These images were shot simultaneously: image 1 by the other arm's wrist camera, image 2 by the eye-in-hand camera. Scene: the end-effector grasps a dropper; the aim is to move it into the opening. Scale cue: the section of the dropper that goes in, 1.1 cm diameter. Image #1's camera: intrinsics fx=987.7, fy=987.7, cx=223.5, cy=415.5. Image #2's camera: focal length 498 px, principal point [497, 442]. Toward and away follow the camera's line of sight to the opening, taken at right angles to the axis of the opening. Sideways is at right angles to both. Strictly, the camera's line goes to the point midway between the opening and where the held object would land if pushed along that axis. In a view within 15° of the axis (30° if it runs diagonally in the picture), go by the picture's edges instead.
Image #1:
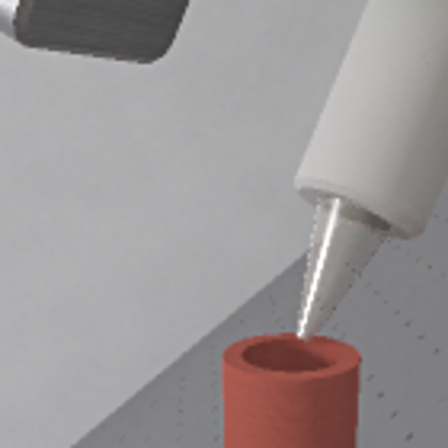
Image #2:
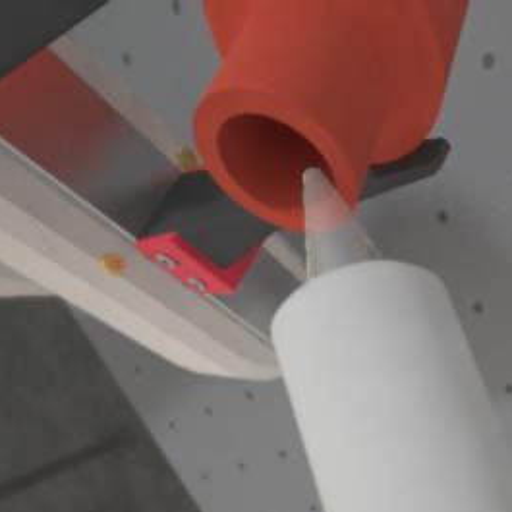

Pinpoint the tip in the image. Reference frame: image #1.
[303, 339]
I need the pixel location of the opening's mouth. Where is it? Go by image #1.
[291, 354]
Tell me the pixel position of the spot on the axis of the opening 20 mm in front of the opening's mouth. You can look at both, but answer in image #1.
[294, 206]
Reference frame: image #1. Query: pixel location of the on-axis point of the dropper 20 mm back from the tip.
[358, 205]
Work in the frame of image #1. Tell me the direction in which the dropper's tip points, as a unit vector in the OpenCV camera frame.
[-0.38, 0.92, 0.04]
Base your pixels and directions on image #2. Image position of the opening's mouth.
[278, 170]
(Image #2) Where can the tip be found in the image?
[313, 175]
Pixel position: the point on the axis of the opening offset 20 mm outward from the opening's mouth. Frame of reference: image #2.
[219, 303]
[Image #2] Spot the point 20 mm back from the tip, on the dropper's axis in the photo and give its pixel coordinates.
[364, 321]
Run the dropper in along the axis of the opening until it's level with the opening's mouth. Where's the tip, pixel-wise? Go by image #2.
[314, 171]
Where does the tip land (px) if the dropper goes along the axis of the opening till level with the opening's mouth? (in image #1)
[303, 344]
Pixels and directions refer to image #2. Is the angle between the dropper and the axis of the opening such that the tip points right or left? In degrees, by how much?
29° left
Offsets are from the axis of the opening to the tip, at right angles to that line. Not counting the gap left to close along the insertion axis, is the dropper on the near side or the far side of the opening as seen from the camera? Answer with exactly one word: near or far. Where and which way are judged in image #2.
near
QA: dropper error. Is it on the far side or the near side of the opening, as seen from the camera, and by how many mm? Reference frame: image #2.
Near side, 3 mm
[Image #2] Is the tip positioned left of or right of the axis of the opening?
right
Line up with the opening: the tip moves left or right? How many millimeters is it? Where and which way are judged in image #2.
3 mm left
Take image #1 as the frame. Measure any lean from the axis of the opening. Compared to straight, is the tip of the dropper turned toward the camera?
Yes
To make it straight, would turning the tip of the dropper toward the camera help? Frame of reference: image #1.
No
